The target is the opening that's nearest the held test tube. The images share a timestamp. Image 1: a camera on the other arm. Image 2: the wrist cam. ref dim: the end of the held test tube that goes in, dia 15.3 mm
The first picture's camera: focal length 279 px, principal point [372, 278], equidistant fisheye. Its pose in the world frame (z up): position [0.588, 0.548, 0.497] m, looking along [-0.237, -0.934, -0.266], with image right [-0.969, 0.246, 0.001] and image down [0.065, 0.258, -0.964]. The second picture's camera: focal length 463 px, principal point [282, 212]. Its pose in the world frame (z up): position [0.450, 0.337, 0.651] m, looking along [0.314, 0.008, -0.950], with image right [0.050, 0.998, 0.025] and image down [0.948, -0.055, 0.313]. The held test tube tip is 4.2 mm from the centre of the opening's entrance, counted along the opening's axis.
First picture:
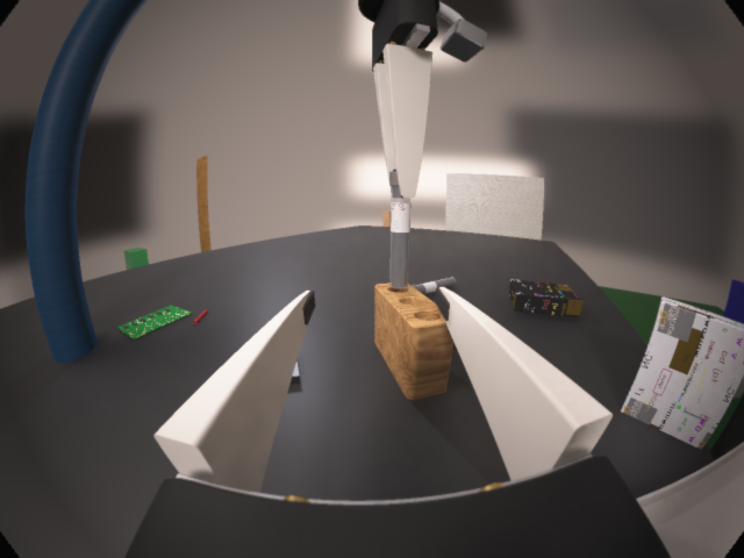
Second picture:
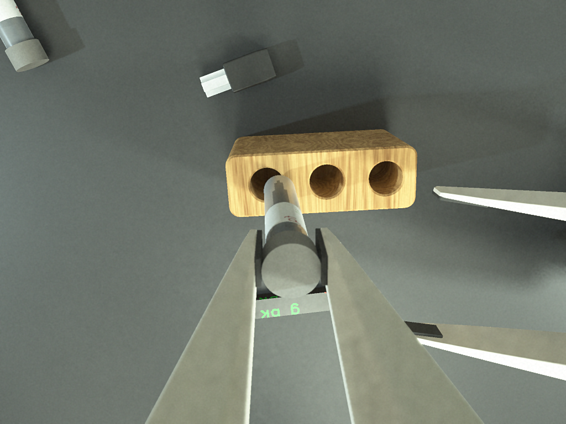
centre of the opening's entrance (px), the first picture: [398, 289]
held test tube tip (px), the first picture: [398, 286]
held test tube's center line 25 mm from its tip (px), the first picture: [399, 257]
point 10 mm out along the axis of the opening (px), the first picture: [398, 277]
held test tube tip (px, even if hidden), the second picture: [279, 189]
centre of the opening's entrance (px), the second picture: [267, 184]
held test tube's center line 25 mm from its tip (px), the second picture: [281, 204]
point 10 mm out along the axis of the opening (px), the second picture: [266, 190]
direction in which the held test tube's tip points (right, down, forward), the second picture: [-0.05, -0.31, 0.95]
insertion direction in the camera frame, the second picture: [-0.02, -0.31, 0.95]
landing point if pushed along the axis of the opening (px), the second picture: [279, 187]
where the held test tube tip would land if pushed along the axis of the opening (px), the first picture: [398, 291]
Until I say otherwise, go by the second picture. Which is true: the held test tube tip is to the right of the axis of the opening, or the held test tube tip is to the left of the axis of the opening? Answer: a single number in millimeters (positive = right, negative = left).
6
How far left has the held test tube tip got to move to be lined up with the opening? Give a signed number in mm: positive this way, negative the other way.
6
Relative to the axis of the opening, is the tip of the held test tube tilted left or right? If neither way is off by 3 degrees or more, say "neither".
neither
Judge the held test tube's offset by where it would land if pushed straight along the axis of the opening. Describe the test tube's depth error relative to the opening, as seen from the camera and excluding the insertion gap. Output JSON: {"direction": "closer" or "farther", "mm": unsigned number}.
{"direction": "farther", "mm": 1}
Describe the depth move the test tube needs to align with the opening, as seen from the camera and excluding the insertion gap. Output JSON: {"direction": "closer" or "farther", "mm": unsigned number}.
{"direction": "closer", "mm": 1}
